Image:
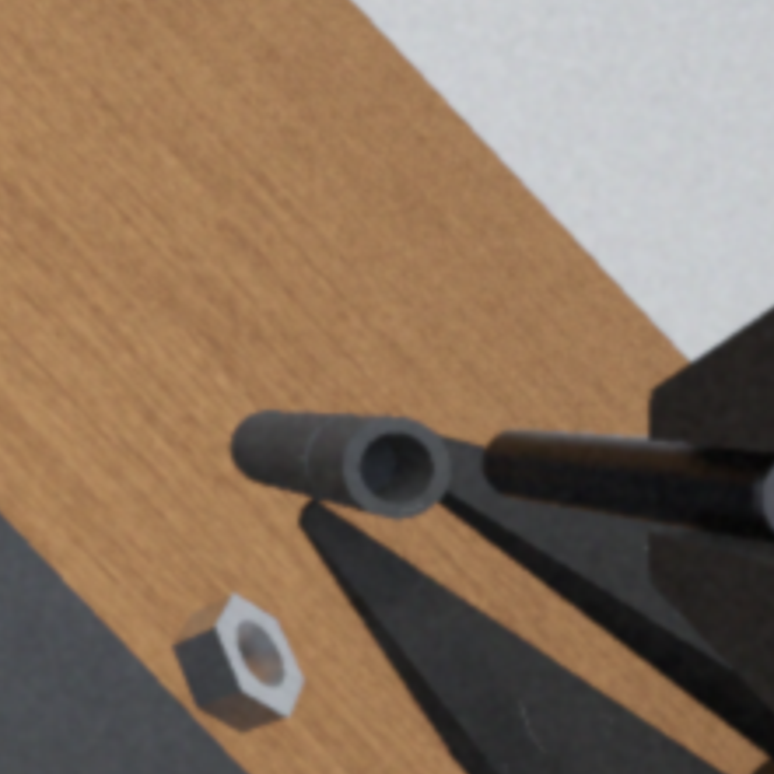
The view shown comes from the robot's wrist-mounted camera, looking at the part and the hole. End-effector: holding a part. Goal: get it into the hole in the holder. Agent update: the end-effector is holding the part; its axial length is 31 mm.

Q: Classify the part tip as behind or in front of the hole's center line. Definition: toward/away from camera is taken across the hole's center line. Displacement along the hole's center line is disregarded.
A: Behind

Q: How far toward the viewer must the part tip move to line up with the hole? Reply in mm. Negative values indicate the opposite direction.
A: 3

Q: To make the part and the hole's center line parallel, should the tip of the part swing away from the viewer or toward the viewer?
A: Away
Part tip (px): [515, 463]
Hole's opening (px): [396, 467]
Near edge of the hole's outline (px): [359, 462]
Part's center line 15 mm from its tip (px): [629, 477]
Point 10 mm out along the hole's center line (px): [440, 474]
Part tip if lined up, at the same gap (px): [479, 480]
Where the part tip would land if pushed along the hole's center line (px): [426, 453]
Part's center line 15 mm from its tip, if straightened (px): [619, 475]
